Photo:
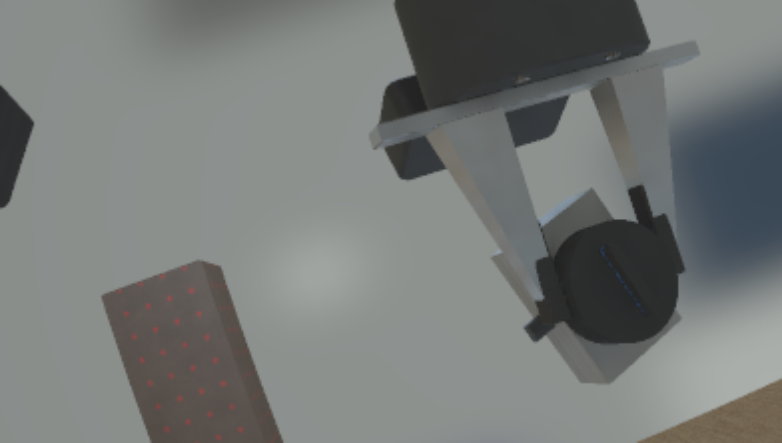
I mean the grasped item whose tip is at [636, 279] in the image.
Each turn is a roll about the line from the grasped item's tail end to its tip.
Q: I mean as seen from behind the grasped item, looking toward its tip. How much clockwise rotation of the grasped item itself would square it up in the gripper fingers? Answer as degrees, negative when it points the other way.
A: -17
